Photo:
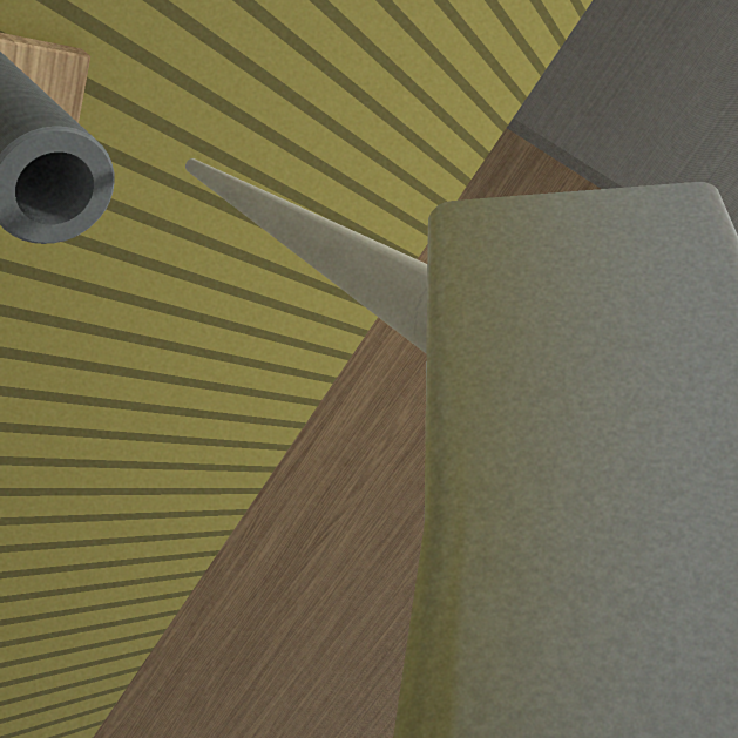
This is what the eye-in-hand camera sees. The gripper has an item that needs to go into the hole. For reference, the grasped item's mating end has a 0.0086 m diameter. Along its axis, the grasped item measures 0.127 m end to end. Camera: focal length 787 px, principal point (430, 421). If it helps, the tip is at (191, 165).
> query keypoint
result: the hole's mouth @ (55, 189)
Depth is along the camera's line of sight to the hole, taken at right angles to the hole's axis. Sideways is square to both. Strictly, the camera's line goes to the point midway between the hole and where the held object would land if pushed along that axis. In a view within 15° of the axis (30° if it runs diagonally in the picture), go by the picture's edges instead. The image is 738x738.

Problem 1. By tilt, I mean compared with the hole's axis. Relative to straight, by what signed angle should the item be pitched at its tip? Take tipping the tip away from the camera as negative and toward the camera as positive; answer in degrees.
+5.1°
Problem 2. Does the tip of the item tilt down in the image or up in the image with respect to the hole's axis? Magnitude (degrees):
down, 6.2°
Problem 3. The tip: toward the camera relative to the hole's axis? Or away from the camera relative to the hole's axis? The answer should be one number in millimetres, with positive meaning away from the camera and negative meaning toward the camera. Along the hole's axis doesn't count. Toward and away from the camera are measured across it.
7
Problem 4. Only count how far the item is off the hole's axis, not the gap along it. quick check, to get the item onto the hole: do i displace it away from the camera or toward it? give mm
toward the camera, 7 mm
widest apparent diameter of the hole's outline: 81 px
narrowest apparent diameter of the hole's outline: 70 px
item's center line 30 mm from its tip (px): (360, 266)
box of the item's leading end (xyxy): [185, 158, 197, 172]
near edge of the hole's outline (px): (26, 165)
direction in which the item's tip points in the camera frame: [-0.72, -0.50, 0.48]
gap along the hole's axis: 5 mm
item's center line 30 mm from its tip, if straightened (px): (350, 302)
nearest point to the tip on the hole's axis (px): (78, 212)
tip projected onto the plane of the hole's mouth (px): (167, 144)
